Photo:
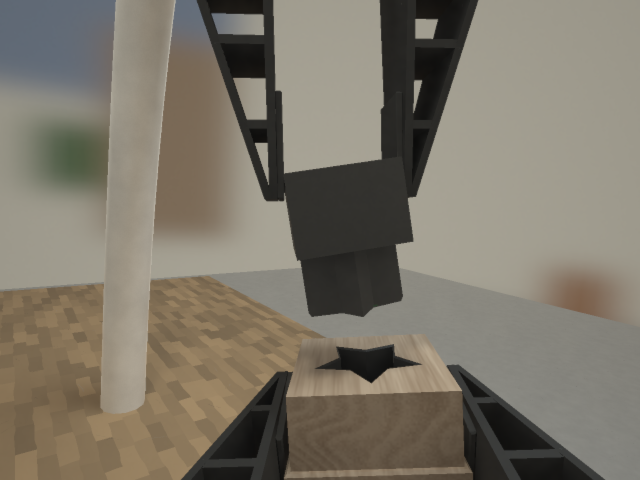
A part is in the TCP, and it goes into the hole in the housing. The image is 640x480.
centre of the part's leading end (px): [354, 305]
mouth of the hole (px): [367, 360]
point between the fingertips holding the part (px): [337, 199]
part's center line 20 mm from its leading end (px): [344, 240]
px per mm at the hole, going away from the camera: 1.2
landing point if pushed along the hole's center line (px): [357, 358]

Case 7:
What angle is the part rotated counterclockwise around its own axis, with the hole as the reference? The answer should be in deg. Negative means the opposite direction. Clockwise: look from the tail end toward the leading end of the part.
8

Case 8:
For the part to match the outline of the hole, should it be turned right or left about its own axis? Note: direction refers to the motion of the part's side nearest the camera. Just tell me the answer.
left

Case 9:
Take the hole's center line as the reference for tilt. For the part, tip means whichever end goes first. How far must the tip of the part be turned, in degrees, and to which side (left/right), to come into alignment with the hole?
6 degrees, left

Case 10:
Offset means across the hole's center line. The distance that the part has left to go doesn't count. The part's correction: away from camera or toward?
Toward the camera.

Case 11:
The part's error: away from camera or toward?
Away from the camera.
